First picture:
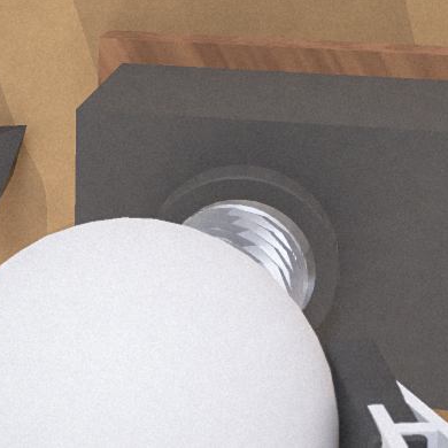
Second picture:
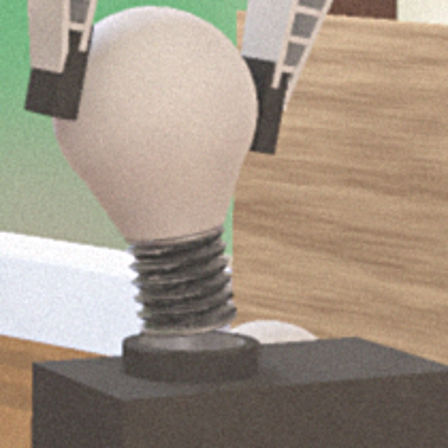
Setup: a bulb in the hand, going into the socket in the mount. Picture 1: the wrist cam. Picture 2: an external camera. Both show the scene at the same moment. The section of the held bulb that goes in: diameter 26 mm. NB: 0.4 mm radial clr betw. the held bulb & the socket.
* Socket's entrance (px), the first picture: (239, 270)
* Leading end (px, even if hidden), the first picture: (238, 270)
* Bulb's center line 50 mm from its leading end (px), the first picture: (147, 398)
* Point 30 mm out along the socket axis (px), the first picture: (228, 343)
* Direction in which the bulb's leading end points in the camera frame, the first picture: [0.33, -0.21, 0.92]
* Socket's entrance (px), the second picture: (191, 341)
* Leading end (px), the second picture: (188, 325)
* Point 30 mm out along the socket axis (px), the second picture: (193, 225)
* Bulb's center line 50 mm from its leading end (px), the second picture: (159, 134)
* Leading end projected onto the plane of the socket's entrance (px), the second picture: (188, 340)
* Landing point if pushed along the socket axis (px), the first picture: (239, 262)
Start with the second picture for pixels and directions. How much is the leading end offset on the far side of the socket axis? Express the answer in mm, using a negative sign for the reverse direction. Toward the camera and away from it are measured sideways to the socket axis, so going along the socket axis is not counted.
1.3
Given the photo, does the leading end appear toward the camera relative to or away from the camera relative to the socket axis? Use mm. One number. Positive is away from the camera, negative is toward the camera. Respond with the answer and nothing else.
1.3
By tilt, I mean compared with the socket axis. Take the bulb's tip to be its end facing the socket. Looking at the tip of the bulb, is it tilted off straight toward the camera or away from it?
Away
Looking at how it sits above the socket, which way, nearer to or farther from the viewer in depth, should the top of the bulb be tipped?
Away from the viewer
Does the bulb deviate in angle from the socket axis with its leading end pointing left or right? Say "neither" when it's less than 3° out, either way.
Right
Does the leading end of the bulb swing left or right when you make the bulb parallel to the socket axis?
Left
